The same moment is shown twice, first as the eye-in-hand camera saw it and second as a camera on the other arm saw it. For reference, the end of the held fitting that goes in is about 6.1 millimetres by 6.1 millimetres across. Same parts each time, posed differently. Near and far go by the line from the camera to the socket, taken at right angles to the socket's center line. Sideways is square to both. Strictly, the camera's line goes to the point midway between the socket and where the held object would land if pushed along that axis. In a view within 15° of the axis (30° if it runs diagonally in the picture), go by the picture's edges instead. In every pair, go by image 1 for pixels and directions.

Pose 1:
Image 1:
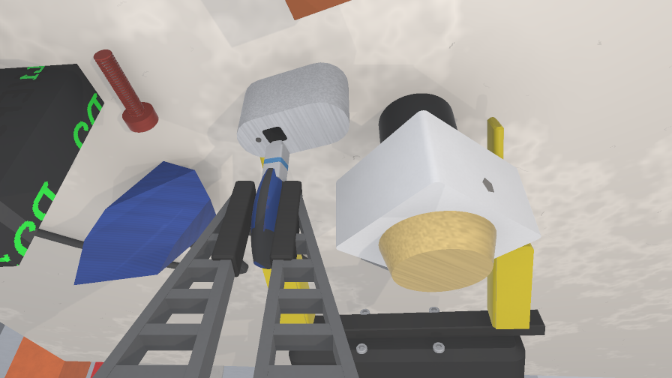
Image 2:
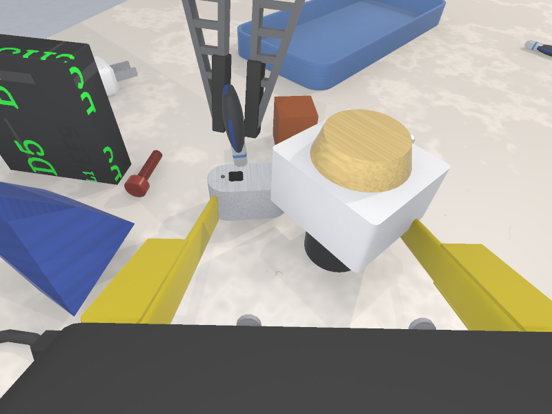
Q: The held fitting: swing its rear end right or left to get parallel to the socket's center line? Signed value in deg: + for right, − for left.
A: 0
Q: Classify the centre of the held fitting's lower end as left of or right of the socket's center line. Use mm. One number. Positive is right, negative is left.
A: 1.7
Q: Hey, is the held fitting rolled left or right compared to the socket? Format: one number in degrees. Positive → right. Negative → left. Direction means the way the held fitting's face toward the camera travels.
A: 1
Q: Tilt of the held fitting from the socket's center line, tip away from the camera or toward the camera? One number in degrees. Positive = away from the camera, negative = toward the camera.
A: -9
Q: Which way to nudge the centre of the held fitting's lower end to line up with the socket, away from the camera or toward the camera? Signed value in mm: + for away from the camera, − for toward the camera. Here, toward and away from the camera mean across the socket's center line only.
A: 2.8
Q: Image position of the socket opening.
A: [274, 135]

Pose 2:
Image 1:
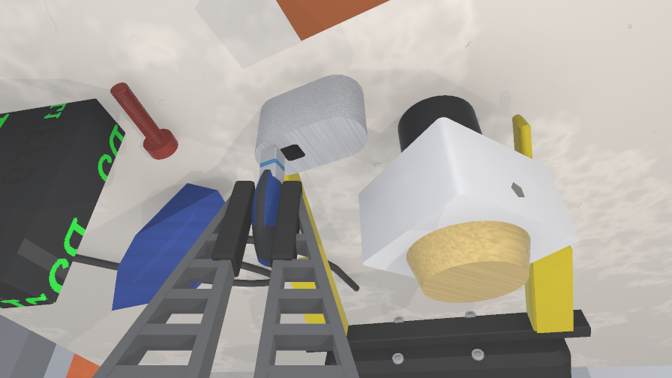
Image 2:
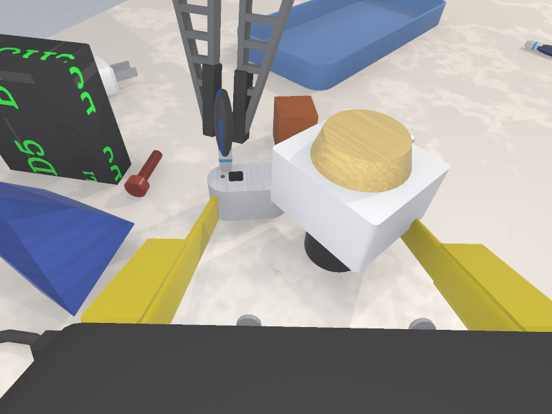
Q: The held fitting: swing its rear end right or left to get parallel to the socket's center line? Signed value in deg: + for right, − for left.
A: -2
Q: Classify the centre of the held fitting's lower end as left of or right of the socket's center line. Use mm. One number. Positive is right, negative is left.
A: -6.6
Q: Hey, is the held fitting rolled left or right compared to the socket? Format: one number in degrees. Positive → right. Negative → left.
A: 0
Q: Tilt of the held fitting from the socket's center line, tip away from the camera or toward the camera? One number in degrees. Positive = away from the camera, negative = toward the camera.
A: -1
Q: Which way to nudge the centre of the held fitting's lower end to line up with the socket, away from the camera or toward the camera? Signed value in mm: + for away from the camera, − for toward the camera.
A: 1.4
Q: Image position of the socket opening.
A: [292, 152]

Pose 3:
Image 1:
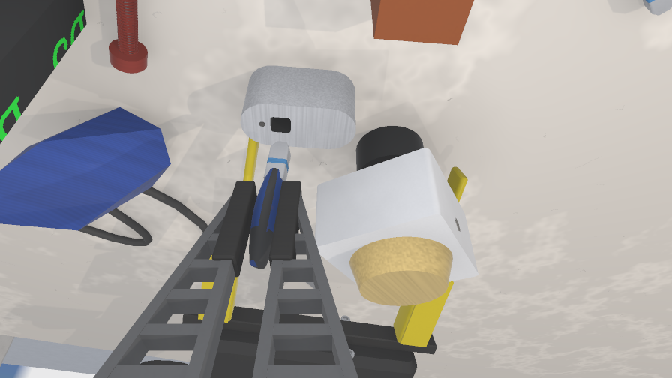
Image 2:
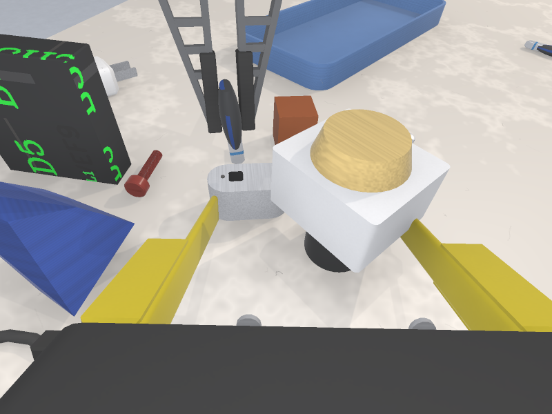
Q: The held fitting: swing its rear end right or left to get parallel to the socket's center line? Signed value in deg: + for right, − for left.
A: 4
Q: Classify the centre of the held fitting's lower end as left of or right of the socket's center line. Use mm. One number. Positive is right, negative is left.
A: 1.4
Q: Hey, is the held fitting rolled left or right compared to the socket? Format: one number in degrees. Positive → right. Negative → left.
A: -5
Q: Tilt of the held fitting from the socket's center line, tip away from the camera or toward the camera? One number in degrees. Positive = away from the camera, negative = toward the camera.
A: -9
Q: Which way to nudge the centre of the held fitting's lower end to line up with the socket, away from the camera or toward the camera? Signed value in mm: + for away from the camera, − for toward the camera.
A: 0.3
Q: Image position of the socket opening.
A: [280, 125]

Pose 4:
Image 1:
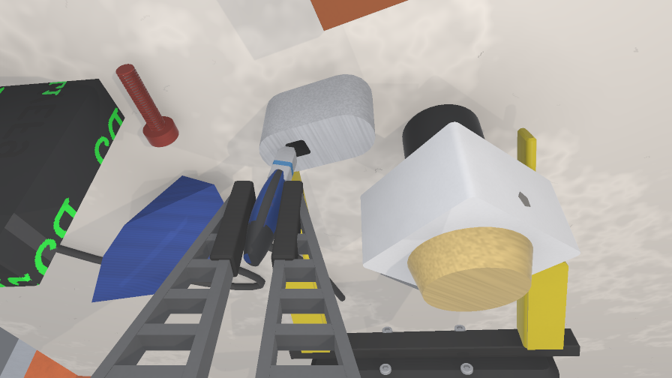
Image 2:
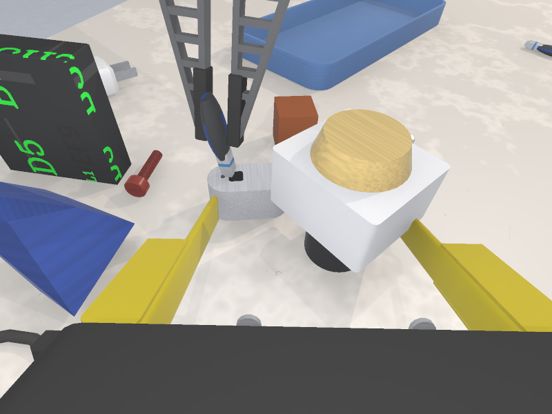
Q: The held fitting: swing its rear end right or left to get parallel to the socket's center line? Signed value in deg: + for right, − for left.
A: 10
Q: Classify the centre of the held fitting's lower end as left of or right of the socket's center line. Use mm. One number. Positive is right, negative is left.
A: -2.8
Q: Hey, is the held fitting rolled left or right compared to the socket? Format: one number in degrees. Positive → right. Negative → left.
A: 21
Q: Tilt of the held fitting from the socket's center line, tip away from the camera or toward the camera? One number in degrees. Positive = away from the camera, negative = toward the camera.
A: -3
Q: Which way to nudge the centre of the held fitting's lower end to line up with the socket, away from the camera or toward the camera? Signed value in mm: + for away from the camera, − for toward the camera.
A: -0.7
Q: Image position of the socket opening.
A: [298, 148]

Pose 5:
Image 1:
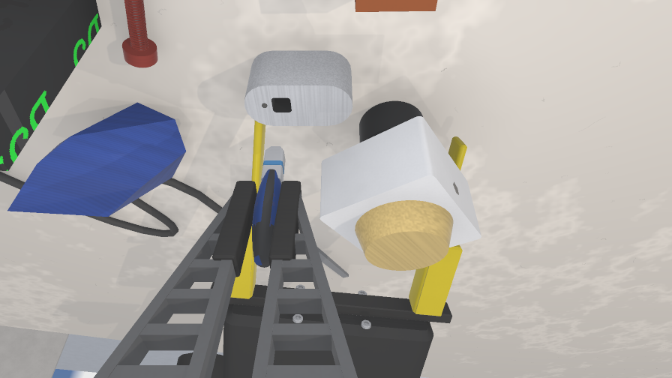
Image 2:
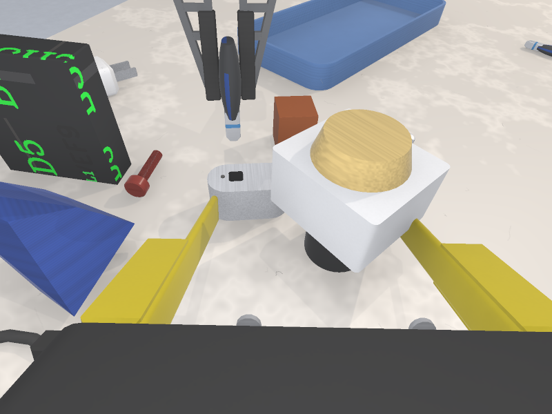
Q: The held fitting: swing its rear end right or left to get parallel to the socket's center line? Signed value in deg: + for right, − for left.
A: 0
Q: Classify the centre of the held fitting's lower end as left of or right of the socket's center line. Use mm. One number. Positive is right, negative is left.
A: 0.0
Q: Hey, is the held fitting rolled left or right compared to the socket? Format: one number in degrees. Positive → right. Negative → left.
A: 0
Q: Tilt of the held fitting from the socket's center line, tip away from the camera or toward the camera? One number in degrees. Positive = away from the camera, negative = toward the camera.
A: 0
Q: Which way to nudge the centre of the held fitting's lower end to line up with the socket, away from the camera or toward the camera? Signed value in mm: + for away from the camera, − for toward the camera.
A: 0.0
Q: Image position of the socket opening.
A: [281, 105]

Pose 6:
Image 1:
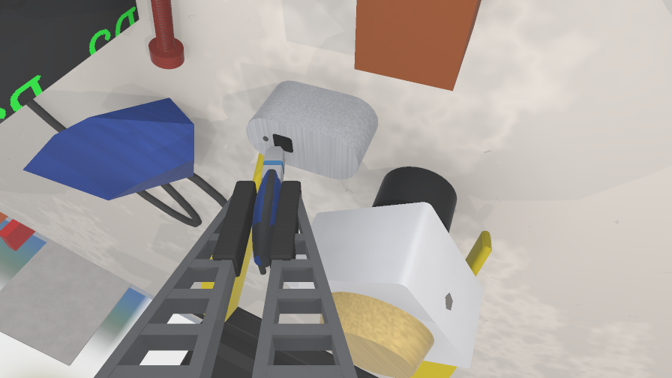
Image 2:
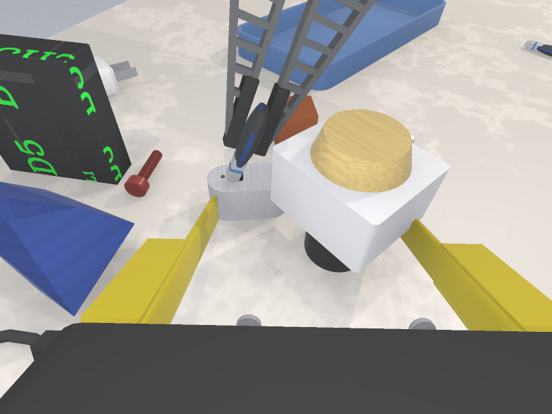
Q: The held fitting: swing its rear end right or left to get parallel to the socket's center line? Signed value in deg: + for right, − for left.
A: -19
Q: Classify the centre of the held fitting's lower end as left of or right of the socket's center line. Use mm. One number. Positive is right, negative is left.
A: -0.7
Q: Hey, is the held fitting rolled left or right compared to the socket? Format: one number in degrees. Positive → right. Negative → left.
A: 0
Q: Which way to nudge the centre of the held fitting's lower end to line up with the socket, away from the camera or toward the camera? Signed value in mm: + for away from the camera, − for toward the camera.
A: -4.0
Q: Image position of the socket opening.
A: [283, 143]
